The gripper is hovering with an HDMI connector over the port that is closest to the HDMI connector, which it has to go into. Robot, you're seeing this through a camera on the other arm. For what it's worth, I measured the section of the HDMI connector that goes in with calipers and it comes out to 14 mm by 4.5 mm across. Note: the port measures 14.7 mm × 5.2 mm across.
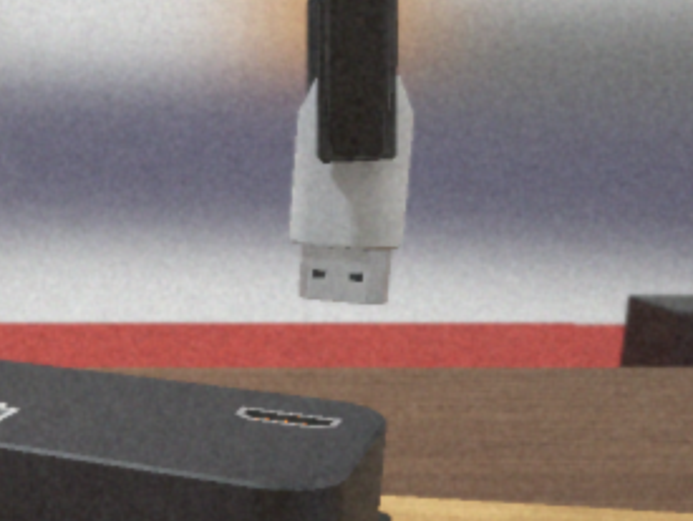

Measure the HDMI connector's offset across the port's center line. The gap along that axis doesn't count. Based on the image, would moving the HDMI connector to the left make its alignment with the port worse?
No
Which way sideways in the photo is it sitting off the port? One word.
right
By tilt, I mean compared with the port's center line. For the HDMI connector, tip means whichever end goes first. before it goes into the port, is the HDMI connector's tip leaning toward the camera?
yes
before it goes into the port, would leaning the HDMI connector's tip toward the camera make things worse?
yes
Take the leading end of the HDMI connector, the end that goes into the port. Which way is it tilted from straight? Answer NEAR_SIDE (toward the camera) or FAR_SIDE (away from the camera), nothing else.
NEAR_SIDE
